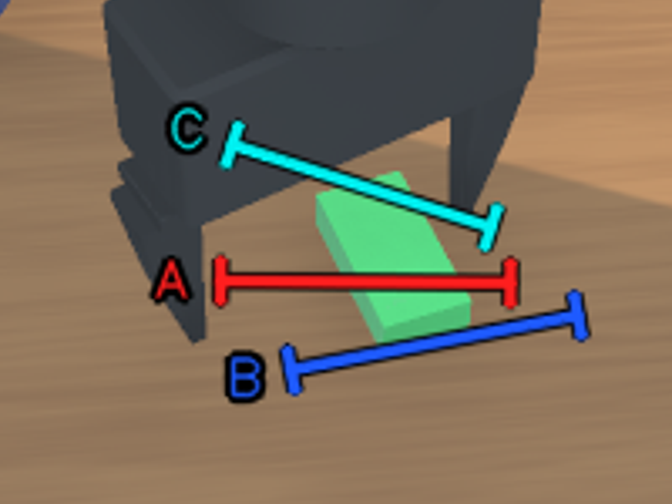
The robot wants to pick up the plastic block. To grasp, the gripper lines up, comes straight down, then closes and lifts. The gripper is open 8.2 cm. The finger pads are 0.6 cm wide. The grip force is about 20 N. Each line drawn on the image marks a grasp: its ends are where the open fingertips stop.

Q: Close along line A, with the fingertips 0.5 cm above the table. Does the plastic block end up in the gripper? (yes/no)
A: yes
